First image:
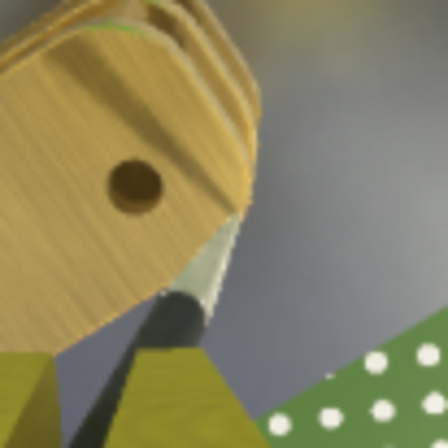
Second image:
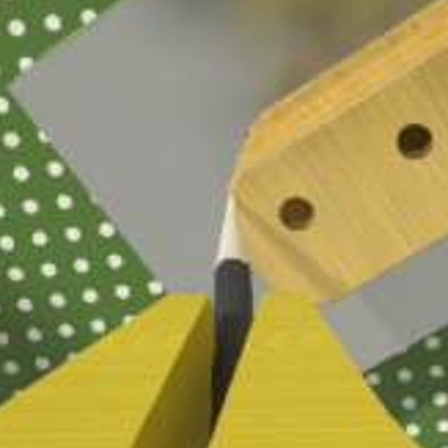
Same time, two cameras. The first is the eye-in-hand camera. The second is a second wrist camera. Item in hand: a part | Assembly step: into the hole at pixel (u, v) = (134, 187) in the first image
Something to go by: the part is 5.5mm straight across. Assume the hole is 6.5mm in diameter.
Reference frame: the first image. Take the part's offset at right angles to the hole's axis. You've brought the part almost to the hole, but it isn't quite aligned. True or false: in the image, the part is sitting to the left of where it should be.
False
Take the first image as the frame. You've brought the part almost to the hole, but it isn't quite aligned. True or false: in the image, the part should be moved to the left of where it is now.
True
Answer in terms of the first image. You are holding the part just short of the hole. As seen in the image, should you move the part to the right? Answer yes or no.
No
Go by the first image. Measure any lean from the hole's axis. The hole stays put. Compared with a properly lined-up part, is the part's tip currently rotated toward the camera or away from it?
The tip is rotated 2° toward the camera.
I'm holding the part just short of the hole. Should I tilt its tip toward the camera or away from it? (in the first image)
Away from the camera.
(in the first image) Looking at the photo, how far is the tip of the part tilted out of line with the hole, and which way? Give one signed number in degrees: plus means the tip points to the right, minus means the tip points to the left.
6°
